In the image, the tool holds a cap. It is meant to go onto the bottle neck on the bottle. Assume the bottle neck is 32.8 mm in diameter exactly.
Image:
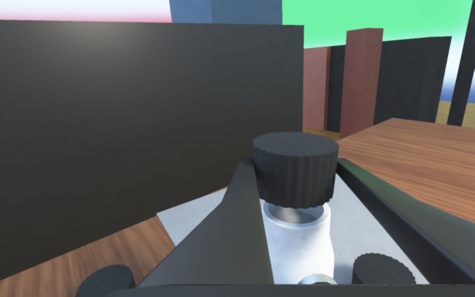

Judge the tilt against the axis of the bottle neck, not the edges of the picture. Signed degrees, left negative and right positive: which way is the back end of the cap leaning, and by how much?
+3°
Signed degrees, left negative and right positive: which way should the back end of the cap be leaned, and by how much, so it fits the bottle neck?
-3°
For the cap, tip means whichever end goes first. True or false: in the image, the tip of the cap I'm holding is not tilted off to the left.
False
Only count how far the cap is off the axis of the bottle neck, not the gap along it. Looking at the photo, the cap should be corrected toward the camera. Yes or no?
Yes
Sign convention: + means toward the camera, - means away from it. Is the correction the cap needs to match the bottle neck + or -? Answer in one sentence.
The correction is +.
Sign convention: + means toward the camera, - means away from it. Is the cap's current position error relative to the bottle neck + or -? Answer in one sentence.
The error is -.
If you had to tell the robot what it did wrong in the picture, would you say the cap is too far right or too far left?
I'd say it's too far left.
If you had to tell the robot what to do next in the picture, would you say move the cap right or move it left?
I'd say move it right.
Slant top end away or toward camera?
toward
